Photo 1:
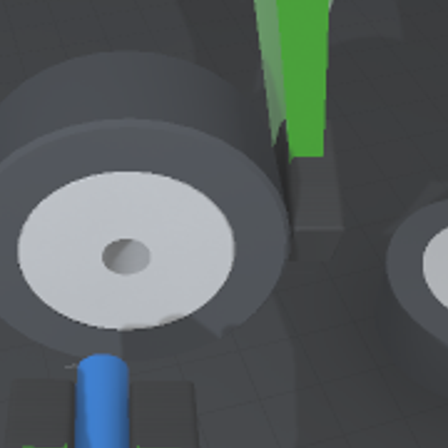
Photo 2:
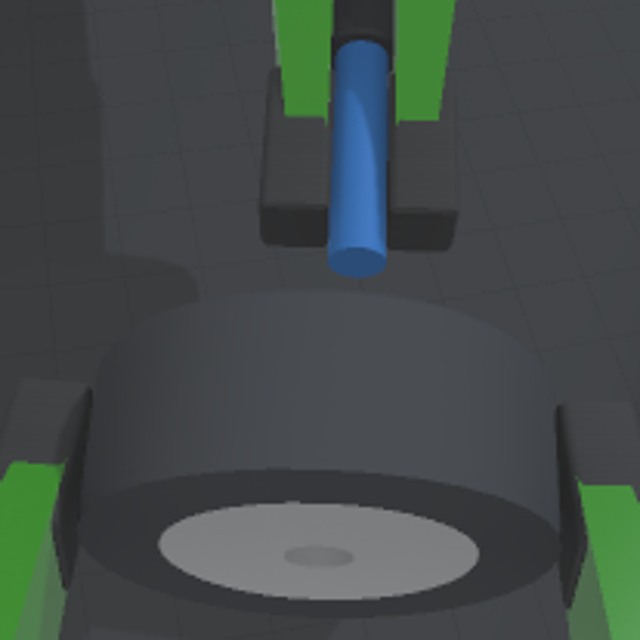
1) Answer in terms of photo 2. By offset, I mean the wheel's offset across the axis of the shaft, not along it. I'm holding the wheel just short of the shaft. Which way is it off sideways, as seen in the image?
Left.
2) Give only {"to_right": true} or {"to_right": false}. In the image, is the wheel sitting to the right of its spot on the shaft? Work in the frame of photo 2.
{"to_right": false}
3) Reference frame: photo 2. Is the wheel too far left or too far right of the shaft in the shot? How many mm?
Left, 3 mm
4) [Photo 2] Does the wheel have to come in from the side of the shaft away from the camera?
No
